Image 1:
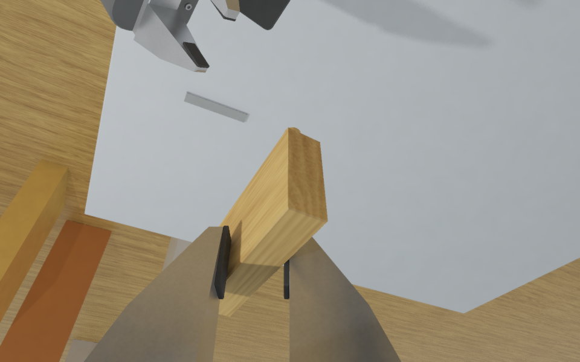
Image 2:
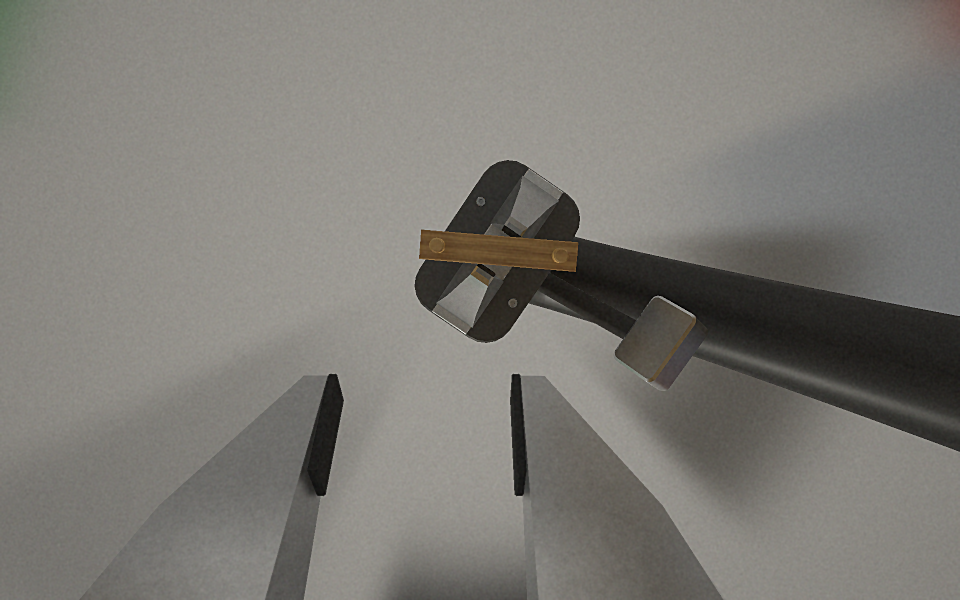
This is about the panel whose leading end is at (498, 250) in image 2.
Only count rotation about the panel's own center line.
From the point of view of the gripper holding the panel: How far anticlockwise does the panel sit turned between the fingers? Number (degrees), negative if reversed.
-29.6
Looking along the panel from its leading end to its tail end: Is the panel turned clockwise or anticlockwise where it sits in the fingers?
anticlockwise
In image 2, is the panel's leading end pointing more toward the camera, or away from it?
toward
